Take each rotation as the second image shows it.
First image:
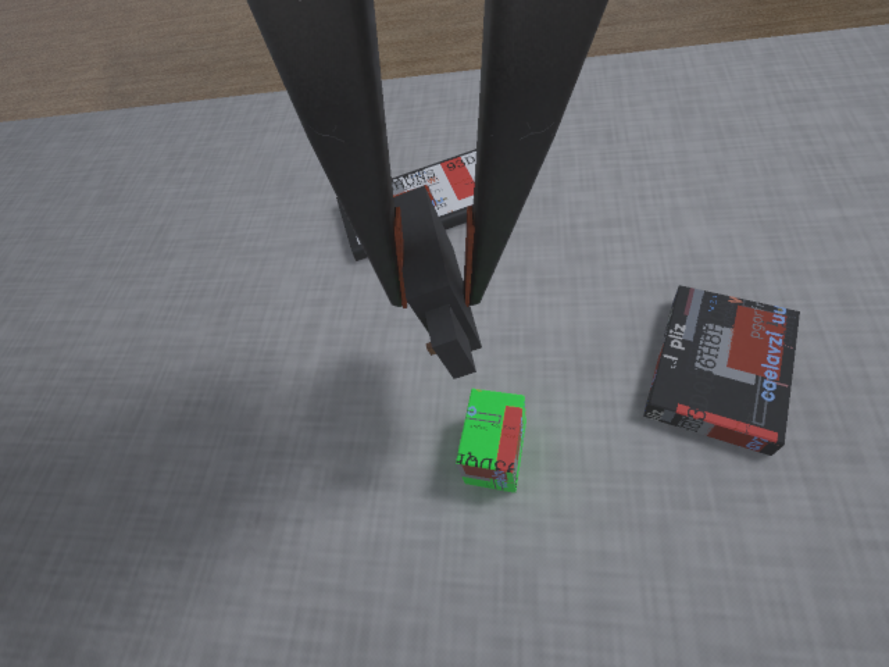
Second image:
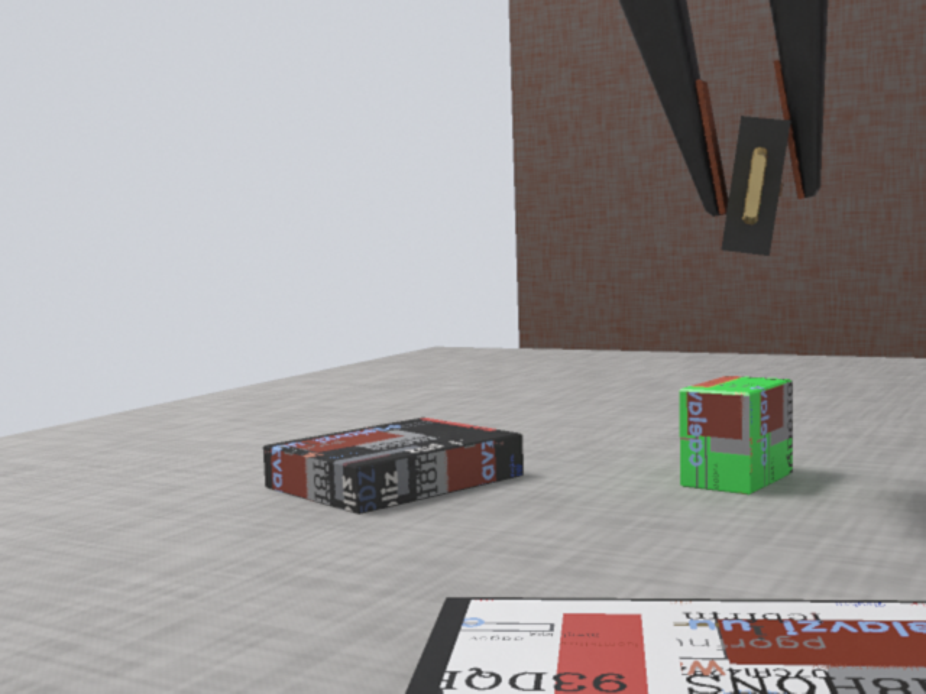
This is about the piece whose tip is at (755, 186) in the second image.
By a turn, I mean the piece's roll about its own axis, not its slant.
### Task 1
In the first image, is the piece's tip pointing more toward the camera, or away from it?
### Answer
away
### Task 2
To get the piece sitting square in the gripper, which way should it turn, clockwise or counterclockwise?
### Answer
counterclockwise
